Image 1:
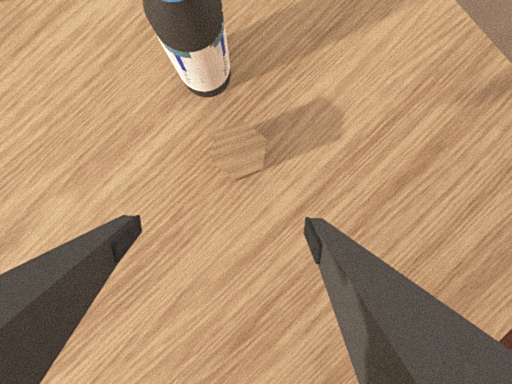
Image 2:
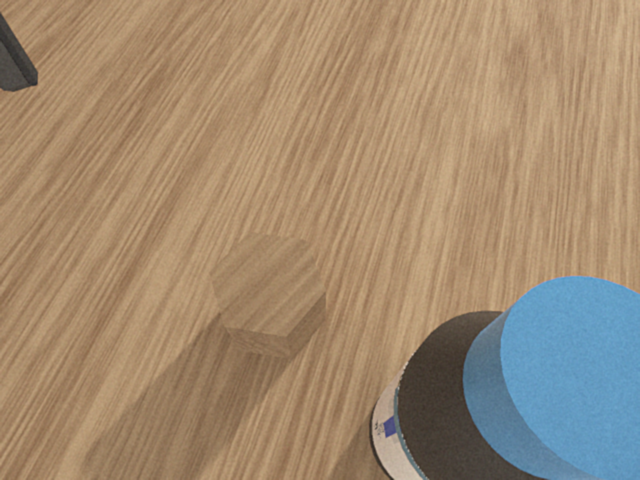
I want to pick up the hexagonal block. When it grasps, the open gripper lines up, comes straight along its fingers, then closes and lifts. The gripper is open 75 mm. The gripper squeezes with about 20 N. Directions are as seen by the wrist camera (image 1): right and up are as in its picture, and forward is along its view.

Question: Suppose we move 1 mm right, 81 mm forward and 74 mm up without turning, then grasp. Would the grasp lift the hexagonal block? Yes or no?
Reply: No
